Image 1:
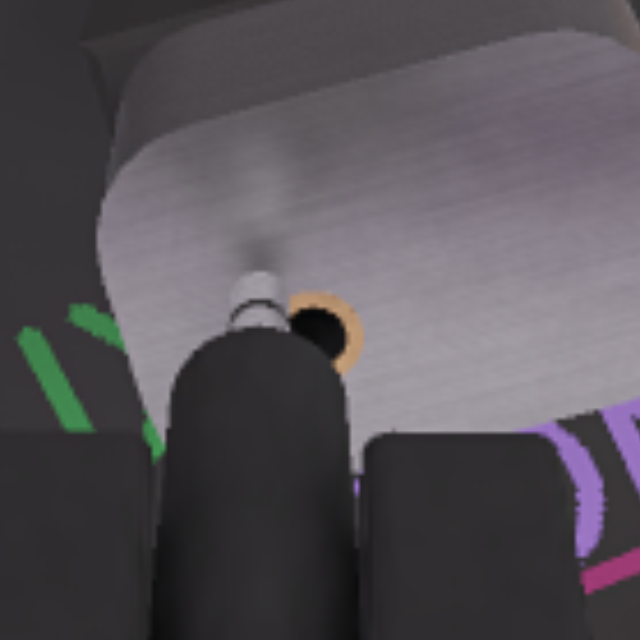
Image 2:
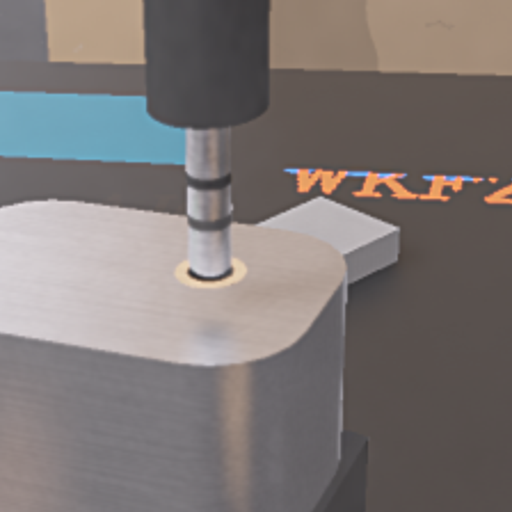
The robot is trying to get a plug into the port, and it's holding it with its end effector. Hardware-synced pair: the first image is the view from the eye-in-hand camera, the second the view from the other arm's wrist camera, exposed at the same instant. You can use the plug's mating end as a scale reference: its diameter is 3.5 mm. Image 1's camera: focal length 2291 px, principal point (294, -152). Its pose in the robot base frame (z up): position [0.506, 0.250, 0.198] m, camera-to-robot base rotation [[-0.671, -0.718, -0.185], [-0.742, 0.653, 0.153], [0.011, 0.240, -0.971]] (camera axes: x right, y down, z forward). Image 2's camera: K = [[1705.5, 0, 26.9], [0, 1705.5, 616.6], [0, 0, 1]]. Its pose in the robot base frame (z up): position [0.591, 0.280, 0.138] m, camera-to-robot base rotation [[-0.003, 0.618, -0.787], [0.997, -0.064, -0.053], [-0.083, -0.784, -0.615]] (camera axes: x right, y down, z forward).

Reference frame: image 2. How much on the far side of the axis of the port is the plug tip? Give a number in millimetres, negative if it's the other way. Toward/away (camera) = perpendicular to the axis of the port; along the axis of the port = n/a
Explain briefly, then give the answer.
Image 2: leading end at (210, 269), port at (210, 271)
Image 1: leading end at (260, 295), port at (313, 337)
Let g be the gap along the axis, d the offset away from image 2's camera, and s the offset to the right in image 2
s ≈ 0.0 mm
In image 2 it looks 0.2 mm out along the axis: 0.89 g + 0.45 d = 0.2
In image 1 it looks -3.0 mm across the axis (right is positive): 0.58 d - 0.81 s = -3.0
Solving: g = 2.8 mm, d = -5.2 mm
Answer: -5.2
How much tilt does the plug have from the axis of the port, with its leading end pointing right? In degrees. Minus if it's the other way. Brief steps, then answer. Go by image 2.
Leading end at (210, 269)
20 mm back along its center line: (206, 28)
If it were straight, that would be at (206, 27)
The difference has a component of 0.4 px right
At about 13.39 px/mm, that's 0.4 / 13.39 = 0.0 mm
Its back end leans asin(0.0 / 20) = 0° that way
Answer: 0
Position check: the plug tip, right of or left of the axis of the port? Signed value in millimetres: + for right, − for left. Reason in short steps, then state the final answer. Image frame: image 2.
Leading end at (210, 269), port at (210, 271)
Gap along the axis ≈ 2.8 mm
Pushed straight in, it lands at (211, 300)
Its miss has a component of 0.0 px left
Scale that way ≈ 11.89 px/mm
Offset = 0.0 / 11.89 = 0.0 mm
Answer: 0.0
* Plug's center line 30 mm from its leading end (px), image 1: (256, 573)
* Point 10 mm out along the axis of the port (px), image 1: (316, 417)
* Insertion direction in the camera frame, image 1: [-0.01, -0.24, 0.97]
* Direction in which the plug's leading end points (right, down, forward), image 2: [0.08, 0.78, 0.62]
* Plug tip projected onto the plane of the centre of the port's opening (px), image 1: (260, 275)
